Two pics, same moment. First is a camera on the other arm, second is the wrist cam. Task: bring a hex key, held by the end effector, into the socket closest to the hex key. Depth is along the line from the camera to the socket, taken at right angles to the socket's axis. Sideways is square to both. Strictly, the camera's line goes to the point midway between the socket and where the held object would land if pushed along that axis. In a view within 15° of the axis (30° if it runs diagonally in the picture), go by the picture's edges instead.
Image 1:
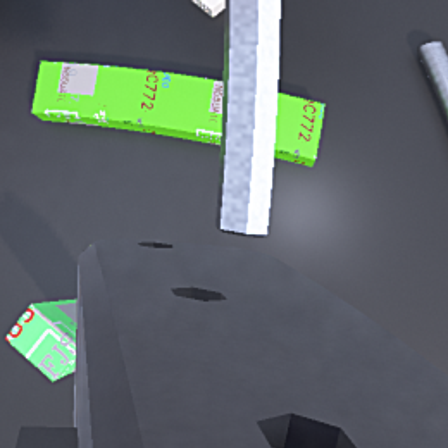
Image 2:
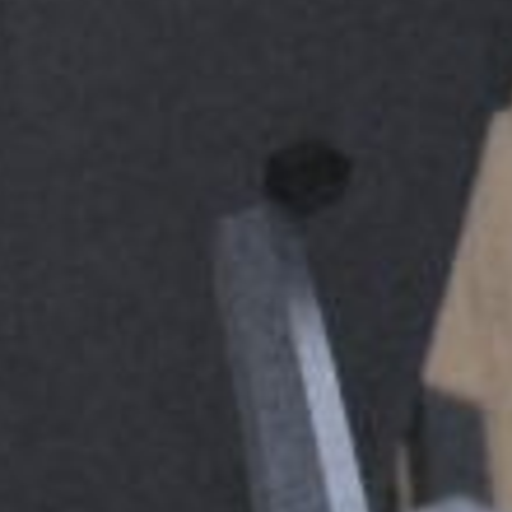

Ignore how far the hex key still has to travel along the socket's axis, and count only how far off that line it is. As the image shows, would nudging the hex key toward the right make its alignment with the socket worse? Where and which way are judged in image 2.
No
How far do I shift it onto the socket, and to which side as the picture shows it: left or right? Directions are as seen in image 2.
4 mm to the right
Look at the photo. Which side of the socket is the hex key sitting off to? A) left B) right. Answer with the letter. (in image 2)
A
